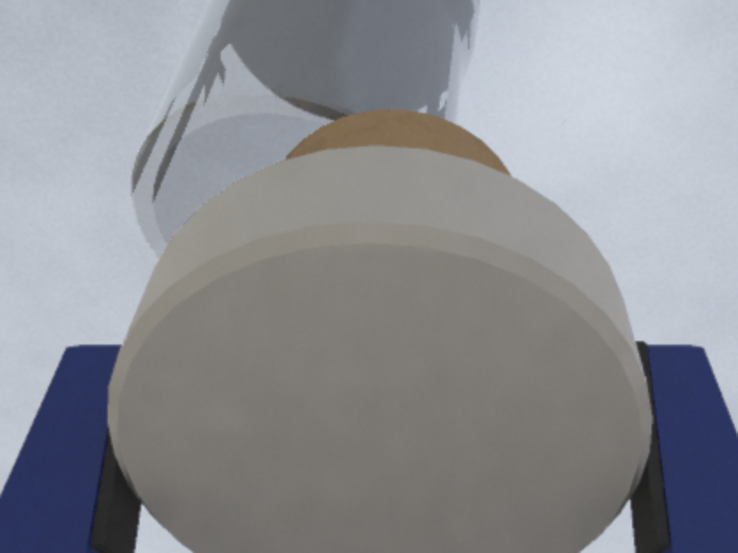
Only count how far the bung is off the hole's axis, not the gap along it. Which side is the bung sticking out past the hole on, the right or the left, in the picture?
right
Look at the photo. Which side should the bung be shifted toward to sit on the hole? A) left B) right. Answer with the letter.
A
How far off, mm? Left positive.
-11.6 mm
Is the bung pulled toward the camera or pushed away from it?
pulled
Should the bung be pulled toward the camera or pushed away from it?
pushed
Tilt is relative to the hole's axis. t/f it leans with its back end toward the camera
true
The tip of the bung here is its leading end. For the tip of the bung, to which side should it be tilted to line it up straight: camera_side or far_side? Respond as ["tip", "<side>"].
["tip", "camera_side"]
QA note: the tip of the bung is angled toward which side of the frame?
Left
